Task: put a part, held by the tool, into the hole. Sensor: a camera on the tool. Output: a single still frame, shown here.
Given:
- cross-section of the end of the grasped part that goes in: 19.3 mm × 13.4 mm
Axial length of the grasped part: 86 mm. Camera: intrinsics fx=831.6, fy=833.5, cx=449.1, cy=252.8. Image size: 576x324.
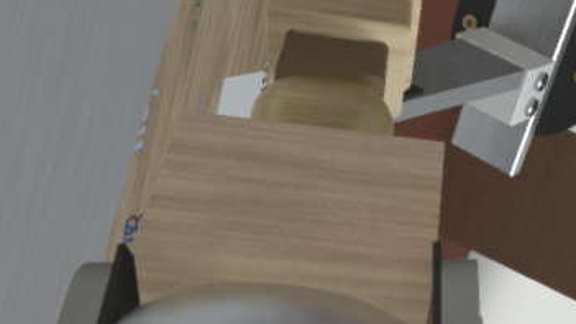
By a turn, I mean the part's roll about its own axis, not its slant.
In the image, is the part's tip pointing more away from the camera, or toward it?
Away
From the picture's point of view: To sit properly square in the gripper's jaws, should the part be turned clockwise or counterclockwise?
Counterclockwise
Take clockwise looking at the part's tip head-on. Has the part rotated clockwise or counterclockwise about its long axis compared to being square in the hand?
Counterclockwise
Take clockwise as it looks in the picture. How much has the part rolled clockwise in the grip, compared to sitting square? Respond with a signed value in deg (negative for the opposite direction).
8.7
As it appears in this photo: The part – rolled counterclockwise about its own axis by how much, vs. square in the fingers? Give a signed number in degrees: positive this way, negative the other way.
-8.7
